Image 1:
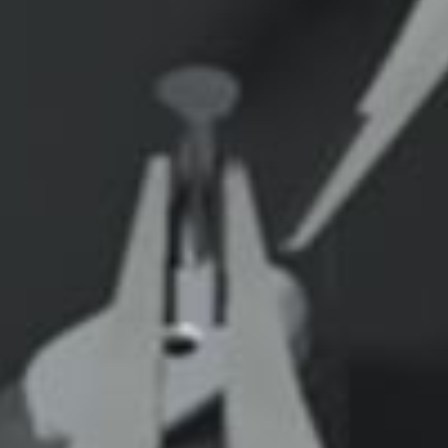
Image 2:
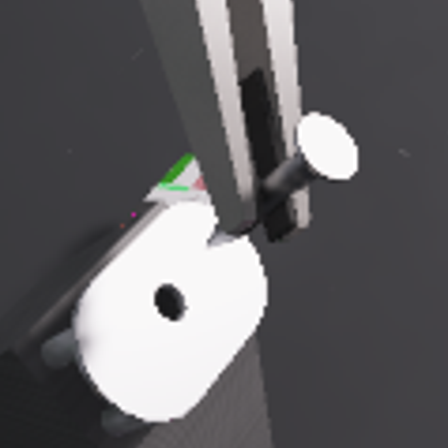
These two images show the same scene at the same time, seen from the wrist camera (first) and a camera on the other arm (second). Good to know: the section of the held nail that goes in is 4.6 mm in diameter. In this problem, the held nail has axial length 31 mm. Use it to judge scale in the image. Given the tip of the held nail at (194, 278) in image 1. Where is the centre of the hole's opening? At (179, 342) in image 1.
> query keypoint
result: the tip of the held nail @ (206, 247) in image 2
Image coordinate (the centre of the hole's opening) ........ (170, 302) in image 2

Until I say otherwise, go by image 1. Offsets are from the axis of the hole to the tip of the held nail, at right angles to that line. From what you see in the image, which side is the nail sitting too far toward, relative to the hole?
The right
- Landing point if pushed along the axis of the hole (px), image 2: (151, 279)
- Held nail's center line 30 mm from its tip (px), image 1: (197, 98)
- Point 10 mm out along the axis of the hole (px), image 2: (208, 281)
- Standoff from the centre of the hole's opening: 15 mm
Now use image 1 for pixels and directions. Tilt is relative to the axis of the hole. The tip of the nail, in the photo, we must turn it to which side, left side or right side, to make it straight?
right
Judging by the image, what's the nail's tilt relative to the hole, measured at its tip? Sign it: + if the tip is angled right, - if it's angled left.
-5.1°
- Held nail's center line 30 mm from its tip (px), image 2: (322, 151)
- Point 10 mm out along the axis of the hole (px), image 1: (173, 289)
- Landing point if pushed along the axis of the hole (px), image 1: (202, 357)
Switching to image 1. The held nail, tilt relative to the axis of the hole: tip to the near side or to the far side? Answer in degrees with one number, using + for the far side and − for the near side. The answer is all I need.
4.7
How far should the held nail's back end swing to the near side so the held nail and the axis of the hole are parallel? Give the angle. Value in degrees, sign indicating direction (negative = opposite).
-4.7
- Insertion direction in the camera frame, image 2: [-0.65, 0.40, 0.64]
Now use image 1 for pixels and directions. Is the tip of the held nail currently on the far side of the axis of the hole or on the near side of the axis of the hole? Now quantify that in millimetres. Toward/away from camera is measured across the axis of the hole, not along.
Near side, 4 mm
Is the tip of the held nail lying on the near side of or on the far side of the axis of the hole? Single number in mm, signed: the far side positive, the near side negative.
-4
